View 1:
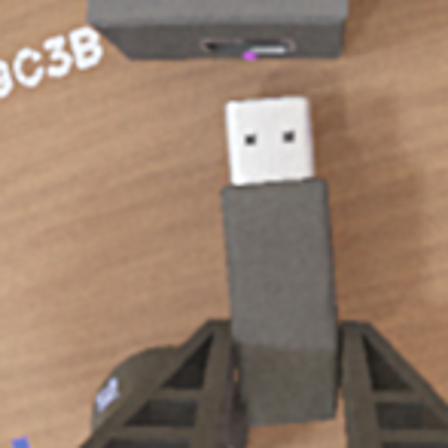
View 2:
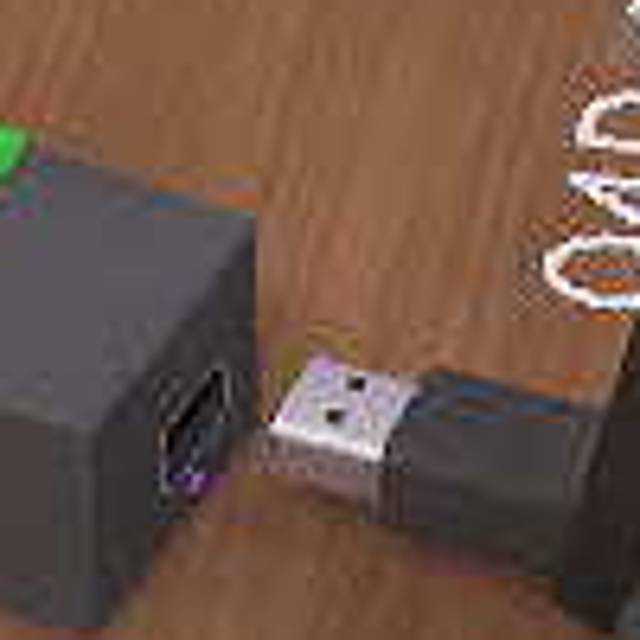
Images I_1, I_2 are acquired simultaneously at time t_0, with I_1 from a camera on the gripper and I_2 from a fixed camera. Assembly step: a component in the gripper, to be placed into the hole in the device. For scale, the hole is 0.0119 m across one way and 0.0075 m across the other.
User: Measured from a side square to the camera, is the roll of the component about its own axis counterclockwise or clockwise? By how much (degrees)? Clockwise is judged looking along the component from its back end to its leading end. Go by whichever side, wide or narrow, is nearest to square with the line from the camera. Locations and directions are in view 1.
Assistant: 1 degree counterclockwise
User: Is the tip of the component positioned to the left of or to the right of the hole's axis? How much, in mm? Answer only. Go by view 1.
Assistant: 2.8 mm right
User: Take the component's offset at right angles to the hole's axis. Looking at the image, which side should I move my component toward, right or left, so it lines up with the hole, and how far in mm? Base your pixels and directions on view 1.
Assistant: Left, 2.8 mm
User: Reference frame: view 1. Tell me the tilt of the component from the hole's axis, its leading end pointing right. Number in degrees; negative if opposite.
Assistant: -5
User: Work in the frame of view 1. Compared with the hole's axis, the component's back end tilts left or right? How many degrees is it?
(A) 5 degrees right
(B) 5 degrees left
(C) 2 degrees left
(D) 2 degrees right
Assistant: A
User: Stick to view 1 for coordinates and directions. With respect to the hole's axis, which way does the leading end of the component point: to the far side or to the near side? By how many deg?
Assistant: 0 degrees
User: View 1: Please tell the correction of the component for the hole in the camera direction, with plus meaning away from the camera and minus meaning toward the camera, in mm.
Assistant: +2.9 mm
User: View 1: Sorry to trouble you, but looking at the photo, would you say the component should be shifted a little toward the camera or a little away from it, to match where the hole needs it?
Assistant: away
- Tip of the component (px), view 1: (267, 102)
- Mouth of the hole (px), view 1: (247, 45)
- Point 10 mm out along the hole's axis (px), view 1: (246, 115)
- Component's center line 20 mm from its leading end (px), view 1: (279, 248)
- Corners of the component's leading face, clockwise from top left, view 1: (223, 103), (309, 95), (308, 103), (227, 109)
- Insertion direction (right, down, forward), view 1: [0.01, -0.98, -0.18]
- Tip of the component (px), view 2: (291, 415)
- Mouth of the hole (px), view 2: (193, 428)
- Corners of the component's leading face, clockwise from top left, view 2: (315, 348), (314, 407), (267, 482), (268, 423)
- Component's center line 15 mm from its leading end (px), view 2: (445, 457)
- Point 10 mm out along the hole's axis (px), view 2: (290, 461)
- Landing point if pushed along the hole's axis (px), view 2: (208, 386)
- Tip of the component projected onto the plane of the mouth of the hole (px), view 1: (268, 41)
